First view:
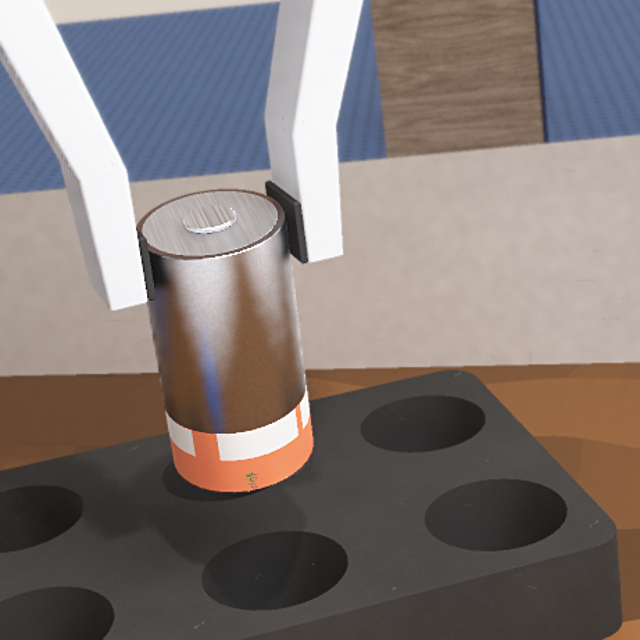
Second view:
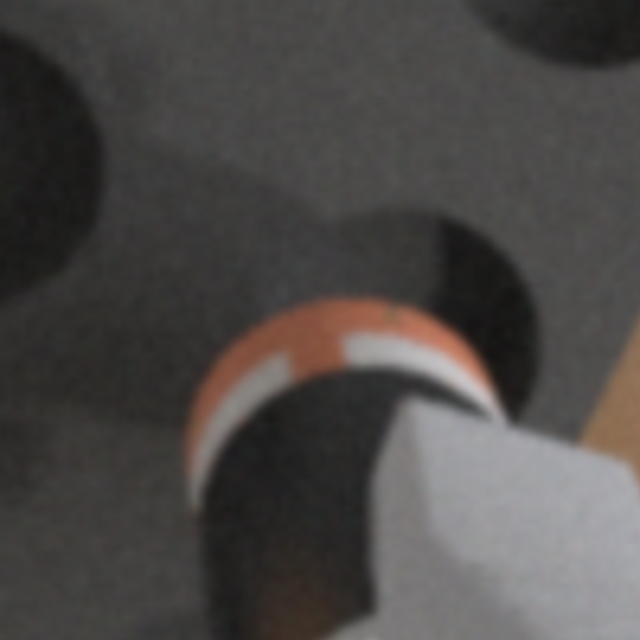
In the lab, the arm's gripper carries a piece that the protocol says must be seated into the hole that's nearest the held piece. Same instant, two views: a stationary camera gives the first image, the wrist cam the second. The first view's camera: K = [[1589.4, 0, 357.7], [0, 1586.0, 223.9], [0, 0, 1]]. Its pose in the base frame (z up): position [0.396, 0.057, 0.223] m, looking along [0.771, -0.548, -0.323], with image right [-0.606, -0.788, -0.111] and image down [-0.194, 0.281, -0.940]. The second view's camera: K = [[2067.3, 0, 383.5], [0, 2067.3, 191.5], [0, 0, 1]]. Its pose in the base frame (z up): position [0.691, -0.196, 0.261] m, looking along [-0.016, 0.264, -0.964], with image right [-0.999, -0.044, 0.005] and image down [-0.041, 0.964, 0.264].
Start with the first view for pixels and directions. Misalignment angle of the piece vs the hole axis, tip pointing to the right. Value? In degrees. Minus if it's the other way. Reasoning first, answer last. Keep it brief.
Tip at (243, 450)
50 mm back along its center line: (216, 265)
If it were straight, that would be at (214, 252)
The difference has a component of 0.6 px to the right
At about 4.5 px/mm, that's 0.6 / 4.5 = 0.1 mm
Its tail end leans asin(0.1 / 50) = 0° that way
So: 0

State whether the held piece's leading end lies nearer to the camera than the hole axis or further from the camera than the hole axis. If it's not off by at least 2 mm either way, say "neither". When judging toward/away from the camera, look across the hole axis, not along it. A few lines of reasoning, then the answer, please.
The first view: tip at (243, 450), hole at (274, 569)
The second view: tip at (343, 442), hole at (395, 348)
Let g be the gap along the axis, d the offset away from the first view's camera, and s the offset to the right in the first view
s ≈ -3.1 mm
In the first view it looks 28.2 mm out along the axis: 0.86 g + 0.51 d = 28.2
In the second view it looks -5.9 mm across the axis (right is positive): -0.83 d + 0.56 s = -5.9
Solving: g = 29.8 mm, d = 5.0 mm
So: further

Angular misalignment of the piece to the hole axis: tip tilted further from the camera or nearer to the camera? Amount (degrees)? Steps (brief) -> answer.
Tip at (243, 450)
50 mm back along its center line: (216, 265)
If it were straight, that would be at (214, 252)
The difference has a component of 11.3 px nearer to the camera
At about 1.48 px/mm, that's 11.3 / 1.48 = 7.6 mm
Its tail end leans asin(7.6 / 50) = 9° that way, so its tip points further from the camera
So: further, 9°
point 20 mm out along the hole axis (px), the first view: (263, 495)
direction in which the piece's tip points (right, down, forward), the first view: [0.09, 0.88, 0.46]
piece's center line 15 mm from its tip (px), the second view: (360, 509)
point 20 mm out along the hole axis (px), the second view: (397, 408)
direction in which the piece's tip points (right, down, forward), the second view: [-0.13, -0.34, 0.93]
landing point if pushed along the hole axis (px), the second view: (346, 347)
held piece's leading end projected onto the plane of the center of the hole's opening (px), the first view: (260, 560)
